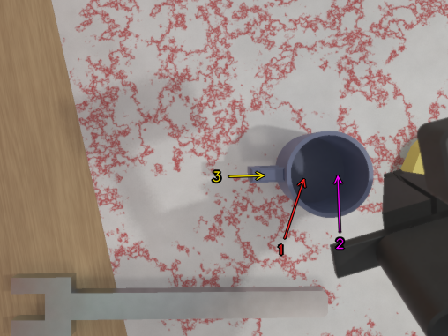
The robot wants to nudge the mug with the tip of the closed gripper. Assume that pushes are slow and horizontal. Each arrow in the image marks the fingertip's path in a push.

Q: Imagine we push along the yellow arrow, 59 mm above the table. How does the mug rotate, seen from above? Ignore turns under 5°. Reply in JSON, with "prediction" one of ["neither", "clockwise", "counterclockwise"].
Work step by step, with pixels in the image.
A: The push goes from (229, 176) to (263, 175).
In the image, it goes mostly right.
The center of mass is at (311, 171). Projected to the push's height, it's at (317, 173).
The push's line passes through the center of mass.
Pushing right, through the center of mass, slides it with almost no turn.
Answer: {"prediction": "neither"}
